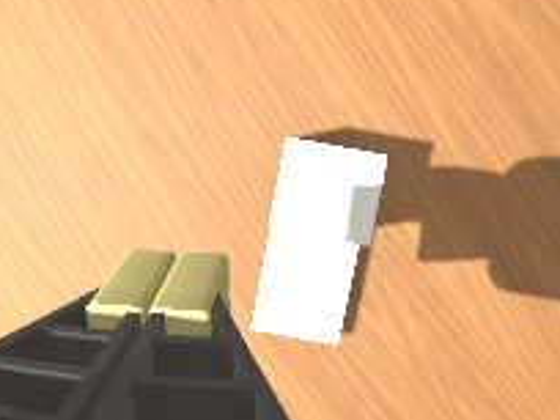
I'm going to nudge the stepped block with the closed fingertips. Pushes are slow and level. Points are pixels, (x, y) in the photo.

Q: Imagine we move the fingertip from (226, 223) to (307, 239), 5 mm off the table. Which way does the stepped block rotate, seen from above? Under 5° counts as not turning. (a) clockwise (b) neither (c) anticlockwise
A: c
